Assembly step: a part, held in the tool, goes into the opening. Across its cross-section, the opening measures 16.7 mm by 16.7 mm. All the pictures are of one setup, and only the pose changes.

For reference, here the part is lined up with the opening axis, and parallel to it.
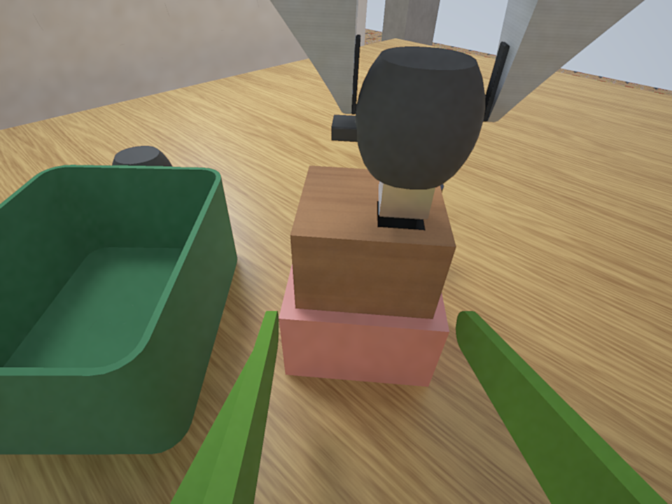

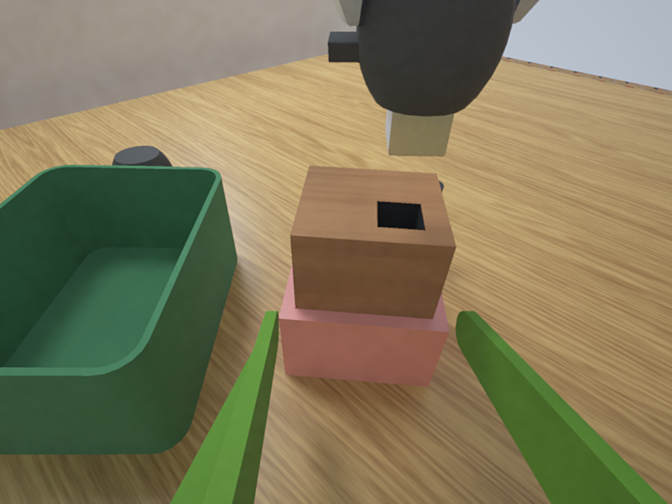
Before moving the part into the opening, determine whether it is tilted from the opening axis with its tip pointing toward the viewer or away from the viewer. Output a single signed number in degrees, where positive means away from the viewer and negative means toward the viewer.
3

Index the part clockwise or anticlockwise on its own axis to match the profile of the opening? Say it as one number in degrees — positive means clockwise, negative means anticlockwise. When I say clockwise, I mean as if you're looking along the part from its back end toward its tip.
2

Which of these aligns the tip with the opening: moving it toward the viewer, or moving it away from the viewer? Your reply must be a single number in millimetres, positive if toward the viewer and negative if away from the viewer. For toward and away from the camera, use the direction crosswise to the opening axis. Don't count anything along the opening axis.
-2.3
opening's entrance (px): (400, 215)
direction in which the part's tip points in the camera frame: [0.01, 0.72, 0.69]

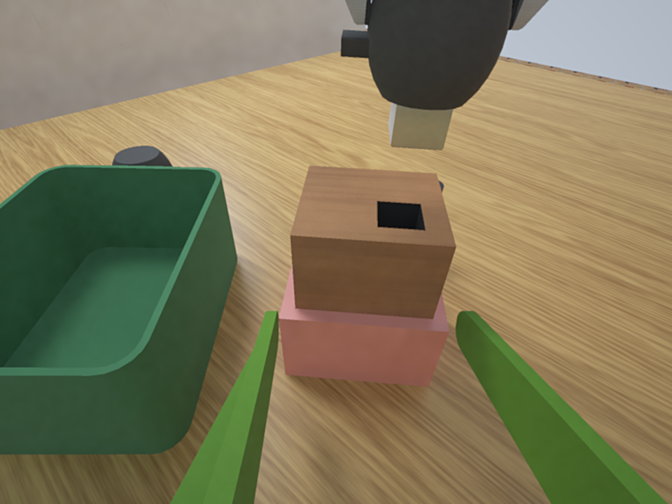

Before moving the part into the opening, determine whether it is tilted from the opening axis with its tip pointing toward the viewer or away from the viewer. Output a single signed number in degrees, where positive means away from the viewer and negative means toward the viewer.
0

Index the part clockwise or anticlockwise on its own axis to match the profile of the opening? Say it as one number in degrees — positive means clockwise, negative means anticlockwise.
1

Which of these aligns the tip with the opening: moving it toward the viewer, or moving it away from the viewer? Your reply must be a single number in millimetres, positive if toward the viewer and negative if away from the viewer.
7.2
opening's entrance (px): (400, 215)
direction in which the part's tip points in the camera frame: [-0.04, 0.75, 0.66]

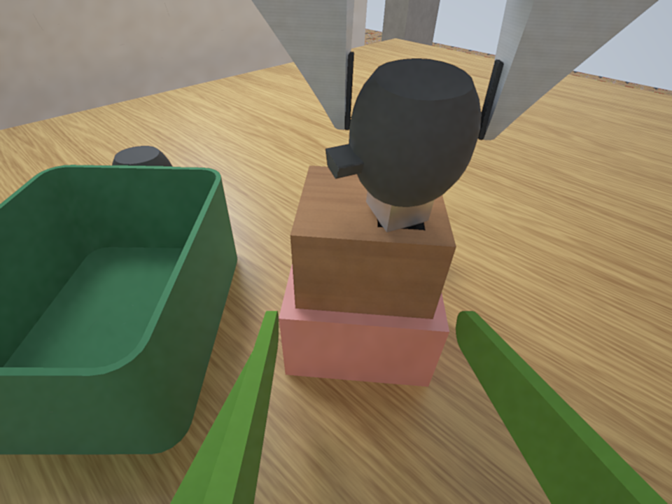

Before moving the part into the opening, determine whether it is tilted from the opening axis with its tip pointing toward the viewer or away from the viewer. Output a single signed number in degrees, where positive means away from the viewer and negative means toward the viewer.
8

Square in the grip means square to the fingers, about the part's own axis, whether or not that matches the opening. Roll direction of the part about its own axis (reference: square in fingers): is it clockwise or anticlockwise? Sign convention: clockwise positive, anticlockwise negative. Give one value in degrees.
-29

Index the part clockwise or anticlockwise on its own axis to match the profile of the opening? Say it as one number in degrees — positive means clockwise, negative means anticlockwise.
26

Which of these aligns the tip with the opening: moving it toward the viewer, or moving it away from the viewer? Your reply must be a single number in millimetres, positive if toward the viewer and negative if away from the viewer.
-1.0
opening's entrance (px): (400, 215)
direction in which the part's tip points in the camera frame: [-0.02, 0.66, 0.75]

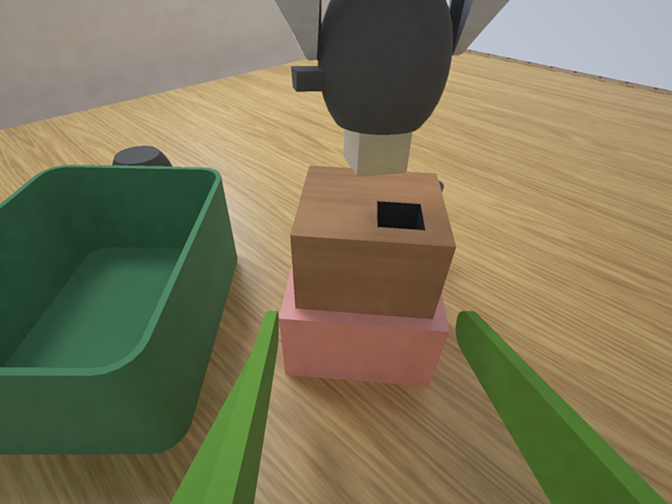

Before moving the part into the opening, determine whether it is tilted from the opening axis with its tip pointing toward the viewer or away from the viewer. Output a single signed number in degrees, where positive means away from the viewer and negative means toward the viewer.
-6

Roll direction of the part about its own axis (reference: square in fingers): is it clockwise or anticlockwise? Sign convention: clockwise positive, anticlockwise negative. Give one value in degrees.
0

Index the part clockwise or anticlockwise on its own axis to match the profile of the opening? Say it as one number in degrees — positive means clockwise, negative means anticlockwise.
18
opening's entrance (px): (400, 215)
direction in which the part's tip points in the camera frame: [-0.03, 0.82, 0.57]

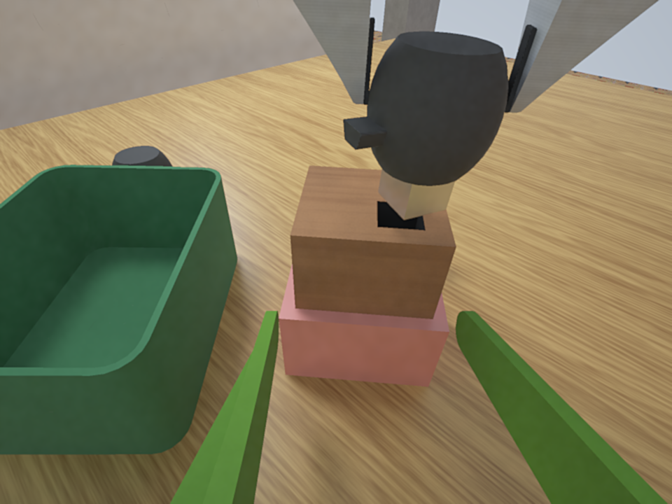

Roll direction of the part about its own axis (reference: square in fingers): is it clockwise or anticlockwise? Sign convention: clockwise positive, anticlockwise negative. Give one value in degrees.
-29

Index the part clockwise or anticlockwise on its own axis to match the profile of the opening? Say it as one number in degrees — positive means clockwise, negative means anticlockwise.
29

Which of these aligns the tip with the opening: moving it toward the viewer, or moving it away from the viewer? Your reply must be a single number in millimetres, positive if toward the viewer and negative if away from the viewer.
-4.9
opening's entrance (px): (400, 215)
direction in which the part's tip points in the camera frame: [-0.07, 0.75, 0.66]

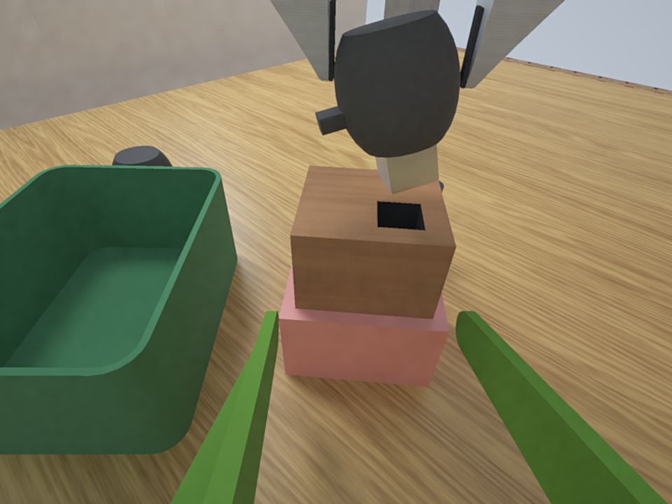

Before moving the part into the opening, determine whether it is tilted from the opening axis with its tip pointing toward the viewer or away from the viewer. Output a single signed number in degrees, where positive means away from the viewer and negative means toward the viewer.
-2

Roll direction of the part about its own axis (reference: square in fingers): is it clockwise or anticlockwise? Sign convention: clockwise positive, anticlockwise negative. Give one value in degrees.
-15

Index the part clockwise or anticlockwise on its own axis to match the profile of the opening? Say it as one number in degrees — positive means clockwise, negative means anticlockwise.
15

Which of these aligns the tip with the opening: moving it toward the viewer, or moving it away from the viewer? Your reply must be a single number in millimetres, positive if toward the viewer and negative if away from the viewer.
4.8
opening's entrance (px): (400, 215)
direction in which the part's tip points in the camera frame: [0.23, 0.79, 0.57]

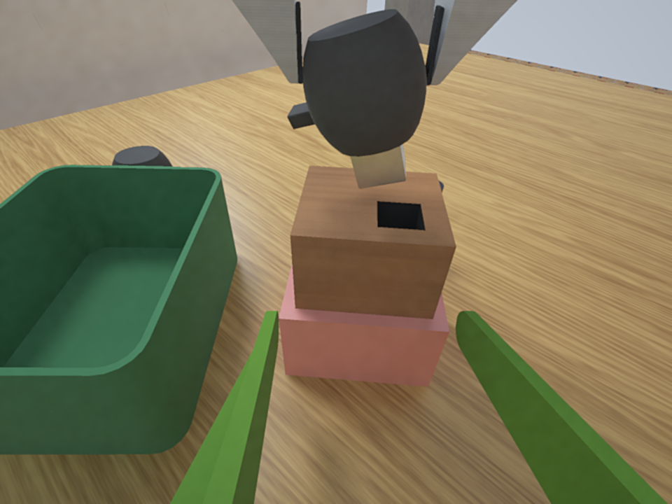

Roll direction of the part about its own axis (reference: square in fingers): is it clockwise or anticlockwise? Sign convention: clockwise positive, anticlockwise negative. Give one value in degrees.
11

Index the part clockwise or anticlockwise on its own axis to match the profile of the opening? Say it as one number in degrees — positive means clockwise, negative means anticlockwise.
-3

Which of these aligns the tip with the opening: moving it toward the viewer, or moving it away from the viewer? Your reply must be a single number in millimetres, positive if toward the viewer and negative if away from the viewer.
7.1
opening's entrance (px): (400, 215)
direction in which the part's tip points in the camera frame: [0.26, 0.75, 0.61]
